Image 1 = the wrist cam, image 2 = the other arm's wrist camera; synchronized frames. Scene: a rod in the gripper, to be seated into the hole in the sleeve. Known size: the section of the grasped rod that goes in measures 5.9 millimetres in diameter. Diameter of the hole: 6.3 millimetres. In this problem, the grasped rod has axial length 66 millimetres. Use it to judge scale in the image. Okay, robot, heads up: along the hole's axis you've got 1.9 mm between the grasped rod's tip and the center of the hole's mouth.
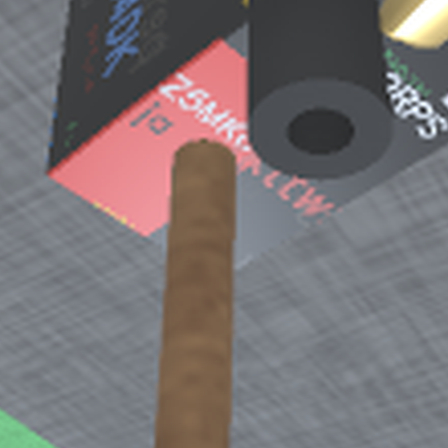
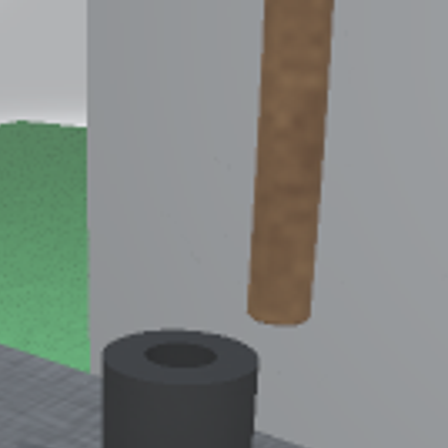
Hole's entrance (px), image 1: (320, 132)
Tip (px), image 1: (204, 158)
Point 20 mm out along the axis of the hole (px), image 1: (328, 310)
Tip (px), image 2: (278, 317)
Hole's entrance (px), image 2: (180, 354)
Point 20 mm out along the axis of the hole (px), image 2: (189, 122)
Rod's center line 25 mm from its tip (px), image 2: (296, 45)
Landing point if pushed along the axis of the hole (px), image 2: (276, 335)
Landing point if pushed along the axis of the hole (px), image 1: (205, 144)
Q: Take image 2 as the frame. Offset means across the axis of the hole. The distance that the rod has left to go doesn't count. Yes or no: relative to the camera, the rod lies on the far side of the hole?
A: Yes
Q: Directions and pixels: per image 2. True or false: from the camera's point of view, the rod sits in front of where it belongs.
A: False
